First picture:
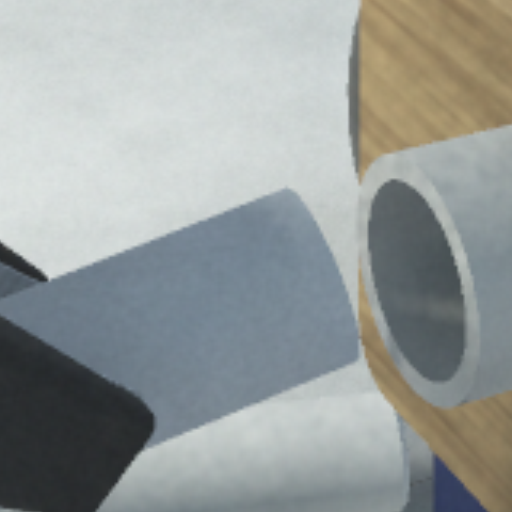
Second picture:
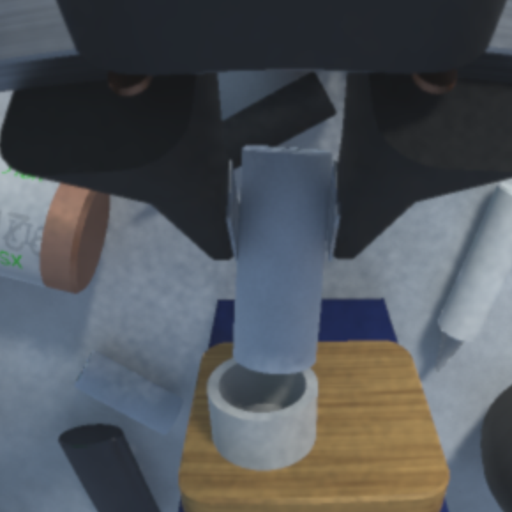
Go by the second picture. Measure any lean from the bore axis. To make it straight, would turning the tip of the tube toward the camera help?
No

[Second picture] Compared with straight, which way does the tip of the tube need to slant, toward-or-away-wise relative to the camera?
Away from the camera

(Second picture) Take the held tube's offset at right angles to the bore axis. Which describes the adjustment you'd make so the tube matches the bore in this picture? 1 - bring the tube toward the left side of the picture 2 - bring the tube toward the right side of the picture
1

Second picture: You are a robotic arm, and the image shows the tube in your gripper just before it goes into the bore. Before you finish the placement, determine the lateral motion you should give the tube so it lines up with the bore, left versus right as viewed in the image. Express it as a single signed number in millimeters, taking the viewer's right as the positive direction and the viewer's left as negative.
-3 mm

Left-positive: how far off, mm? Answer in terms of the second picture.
-3 mm

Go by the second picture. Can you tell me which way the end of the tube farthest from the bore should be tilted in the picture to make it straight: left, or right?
Left

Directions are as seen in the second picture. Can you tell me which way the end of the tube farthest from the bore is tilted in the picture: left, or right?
Right

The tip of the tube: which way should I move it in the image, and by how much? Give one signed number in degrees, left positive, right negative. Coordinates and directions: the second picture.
-4°

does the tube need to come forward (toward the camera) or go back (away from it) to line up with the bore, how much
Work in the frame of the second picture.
back, 2 mm

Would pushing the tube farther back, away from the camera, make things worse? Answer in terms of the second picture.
No

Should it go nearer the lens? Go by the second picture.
No
